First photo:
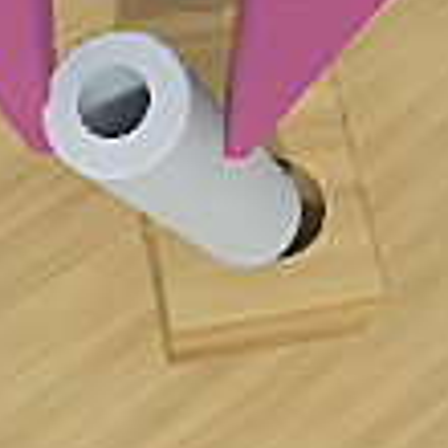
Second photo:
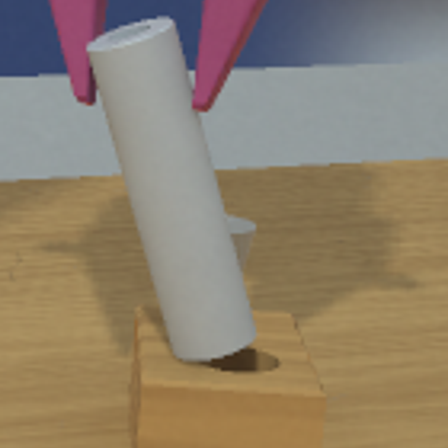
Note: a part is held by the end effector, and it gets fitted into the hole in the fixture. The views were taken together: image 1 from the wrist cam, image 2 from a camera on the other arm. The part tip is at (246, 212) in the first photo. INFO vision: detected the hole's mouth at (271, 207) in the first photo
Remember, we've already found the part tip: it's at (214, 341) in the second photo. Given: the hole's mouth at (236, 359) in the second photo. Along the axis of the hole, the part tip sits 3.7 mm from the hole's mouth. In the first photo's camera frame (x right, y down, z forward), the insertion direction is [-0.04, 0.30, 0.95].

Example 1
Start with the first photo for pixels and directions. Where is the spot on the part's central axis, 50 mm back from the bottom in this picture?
(149, 131)

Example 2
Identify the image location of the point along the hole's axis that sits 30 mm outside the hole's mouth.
(295, 131)

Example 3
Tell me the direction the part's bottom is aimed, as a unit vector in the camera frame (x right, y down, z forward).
[0.27, 0.16, 0.95]

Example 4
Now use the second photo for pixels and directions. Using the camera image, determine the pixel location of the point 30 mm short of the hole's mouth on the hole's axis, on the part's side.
(250, 209)

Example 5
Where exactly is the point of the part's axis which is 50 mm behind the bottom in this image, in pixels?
(148, 100)

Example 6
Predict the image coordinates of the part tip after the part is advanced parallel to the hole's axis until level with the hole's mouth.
(212, 359)

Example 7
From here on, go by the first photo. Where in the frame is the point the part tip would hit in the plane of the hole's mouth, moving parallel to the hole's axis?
(244, 220)

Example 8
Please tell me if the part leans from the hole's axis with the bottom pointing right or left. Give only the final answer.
right

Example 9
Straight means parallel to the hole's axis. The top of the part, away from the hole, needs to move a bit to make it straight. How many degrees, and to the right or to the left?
15° to the right

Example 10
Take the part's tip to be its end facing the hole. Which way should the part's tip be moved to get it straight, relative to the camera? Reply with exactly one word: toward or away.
toward

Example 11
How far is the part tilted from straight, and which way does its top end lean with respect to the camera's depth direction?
13 degrees, top end toward the camera

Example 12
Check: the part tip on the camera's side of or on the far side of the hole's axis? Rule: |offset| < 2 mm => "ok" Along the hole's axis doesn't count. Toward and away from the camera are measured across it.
camera's side

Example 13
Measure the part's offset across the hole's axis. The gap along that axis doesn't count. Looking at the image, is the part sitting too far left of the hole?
Yes
